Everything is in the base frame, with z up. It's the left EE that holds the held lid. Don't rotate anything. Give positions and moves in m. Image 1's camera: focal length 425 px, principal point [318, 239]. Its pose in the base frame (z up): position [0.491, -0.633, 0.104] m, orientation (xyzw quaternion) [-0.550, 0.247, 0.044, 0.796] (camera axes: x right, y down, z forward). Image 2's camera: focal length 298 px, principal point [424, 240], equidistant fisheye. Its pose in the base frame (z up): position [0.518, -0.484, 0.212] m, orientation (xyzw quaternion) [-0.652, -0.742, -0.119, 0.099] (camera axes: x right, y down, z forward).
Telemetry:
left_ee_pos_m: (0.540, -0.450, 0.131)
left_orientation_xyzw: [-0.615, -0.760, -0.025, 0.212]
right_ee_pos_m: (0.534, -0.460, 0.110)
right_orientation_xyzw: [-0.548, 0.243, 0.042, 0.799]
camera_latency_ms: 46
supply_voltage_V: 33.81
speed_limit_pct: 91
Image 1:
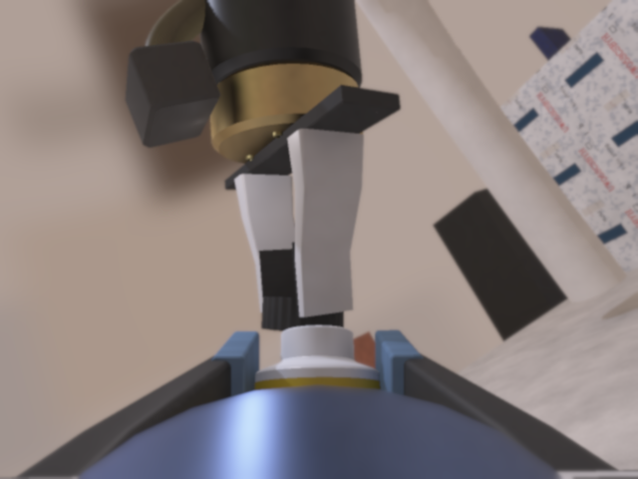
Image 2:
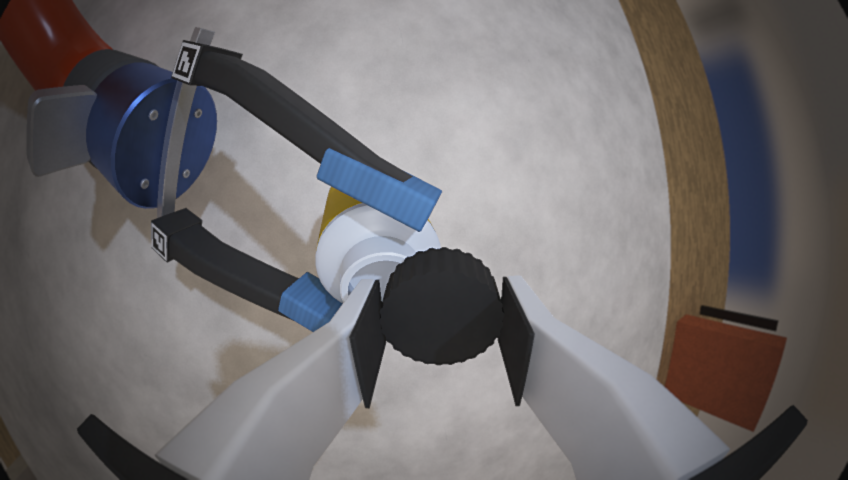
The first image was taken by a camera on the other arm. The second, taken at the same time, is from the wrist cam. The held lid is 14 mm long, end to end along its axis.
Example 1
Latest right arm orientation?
[-0.548, 0.243, 0.042, 0.799]
